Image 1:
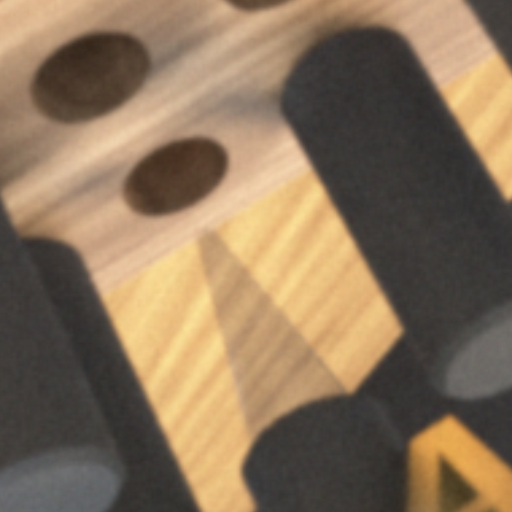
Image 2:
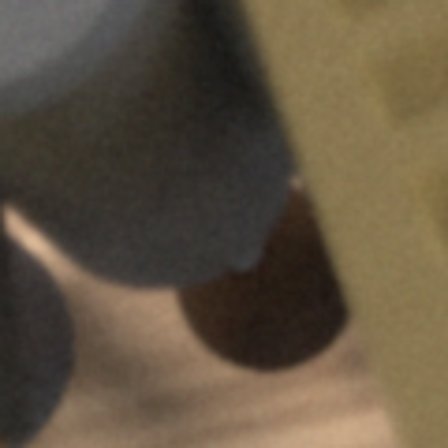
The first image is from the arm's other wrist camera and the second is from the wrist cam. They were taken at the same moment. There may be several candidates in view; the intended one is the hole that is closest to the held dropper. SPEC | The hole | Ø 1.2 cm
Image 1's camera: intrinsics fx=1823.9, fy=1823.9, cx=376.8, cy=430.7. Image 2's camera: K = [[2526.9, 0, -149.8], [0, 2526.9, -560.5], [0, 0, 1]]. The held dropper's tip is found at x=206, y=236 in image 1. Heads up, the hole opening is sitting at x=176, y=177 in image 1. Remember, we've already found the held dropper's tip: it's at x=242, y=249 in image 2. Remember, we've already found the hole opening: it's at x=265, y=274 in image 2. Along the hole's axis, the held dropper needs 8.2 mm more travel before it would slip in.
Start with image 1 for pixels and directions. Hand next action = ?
It's lined up and straight, so push it straight in.
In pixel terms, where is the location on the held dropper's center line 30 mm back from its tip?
x=327, y=472
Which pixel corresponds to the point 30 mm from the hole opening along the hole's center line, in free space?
x=292, y=404
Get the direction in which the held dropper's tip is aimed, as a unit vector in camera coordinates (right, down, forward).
[-0.42, -0.79, 0.44]
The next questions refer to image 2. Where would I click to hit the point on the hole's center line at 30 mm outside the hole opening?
x=171, y=164
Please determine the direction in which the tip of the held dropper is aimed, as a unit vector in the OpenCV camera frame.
[0.30, 0.48, 0.83]
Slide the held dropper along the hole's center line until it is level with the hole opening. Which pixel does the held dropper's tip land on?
x=265, y=275
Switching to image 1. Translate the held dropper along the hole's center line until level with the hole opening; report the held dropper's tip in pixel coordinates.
x=176, y=177
